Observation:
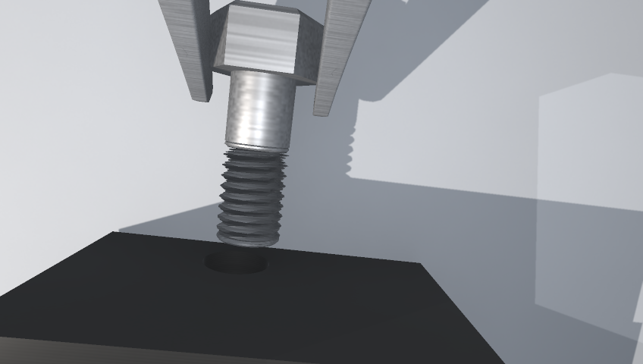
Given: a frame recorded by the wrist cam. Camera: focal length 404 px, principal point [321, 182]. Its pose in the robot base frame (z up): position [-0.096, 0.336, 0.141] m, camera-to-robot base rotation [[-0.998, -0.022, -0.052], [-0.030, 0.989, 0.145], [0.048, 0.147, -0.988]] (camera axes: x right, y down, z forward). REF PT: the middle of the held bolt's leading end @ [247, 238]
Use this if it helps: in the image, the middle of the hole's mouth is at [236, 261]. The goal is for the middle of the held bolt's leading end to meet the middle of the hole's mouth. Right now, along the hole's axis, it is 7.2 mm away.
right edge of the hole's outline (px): [269, 263]
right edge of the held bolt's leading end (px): [276, 240]
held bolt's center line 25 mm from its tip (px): [256, 159]
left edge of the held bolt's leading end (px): [218, 236]
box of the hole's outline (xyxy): [202, 251, 269, 274]
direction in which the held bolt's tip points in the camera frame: [-0.12, 0.99, 0.12]
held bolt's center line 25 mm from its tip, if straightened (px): [255, 159]
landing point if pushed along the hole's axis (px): [245, 260]
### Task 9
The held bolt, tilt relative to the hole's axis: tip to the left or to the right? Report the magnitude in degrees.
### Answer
0 deg
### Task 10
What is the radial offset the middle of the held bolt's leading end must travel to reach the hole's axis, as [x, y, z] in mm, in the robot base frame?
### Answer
[2.6, -0.2, 1.7]
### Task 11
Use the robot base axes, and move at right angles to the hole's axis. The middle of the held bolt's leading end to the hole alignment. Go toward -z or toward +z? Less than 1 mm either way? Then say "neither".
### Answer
+z
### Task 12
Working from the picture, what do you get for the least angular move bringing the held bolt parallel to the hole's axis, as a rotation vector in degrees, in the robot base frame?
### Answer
[-1, 0, 0]
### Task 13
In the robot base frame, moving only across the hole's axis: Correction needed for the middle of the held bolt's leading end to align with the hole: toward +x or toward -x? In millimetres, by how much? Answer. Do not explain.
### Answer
2.6 mm +x
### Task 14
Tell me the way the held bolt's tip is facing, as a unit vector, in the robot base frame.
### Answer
[0.09, 1.00, 0.02]
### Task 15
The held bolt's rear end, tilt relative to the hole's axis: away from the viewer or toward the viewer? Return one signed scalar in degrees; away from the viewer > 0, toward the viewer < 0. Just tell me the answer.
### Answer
1
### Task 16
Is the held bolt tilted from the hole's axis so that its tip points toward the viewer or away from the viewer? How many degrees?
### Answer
1 deg toward
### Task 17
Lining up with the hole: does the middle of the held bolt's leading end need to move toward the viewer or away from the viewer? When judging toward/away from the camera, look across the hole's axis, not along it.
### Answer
toward
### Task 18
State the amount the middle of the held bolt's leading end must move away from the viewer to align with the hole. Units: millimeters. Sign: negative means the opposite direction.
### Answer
-1.4
